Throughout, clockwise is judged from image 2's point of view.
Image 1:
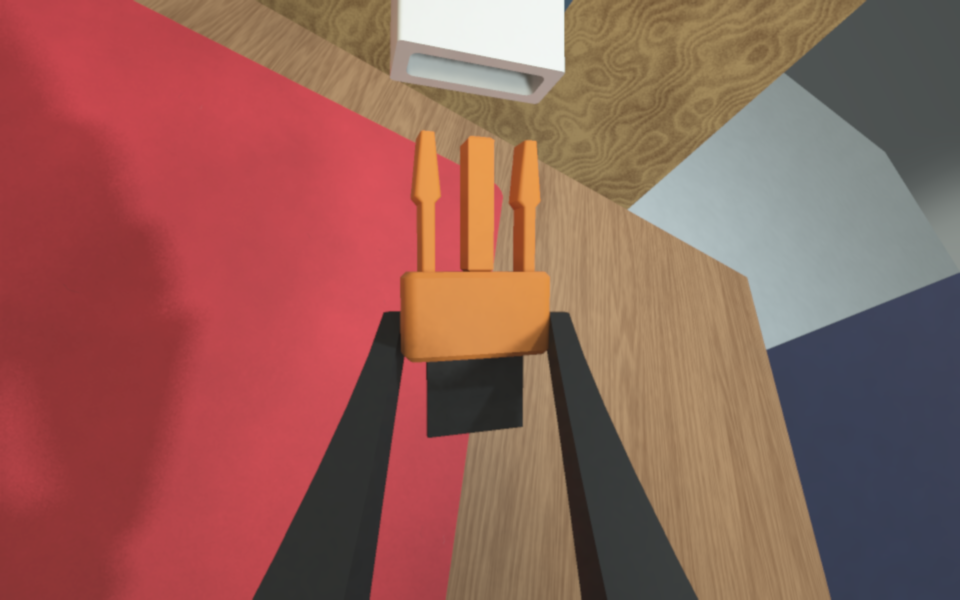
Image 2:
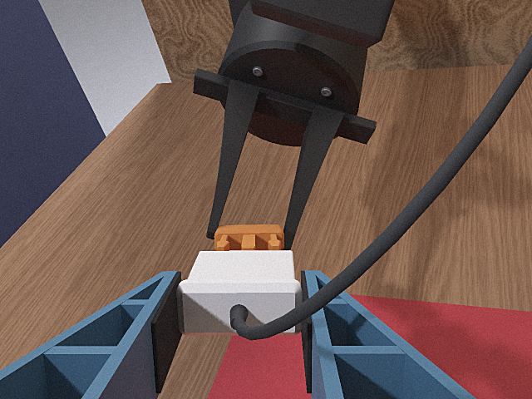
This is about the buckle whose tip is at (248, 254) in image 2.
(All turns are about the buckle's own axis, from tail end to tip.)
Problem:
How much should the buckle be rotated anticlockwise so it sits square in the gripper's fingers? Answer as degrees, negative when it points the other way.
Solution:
-17
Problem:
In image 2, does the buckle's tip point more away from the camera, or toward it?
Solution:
toward
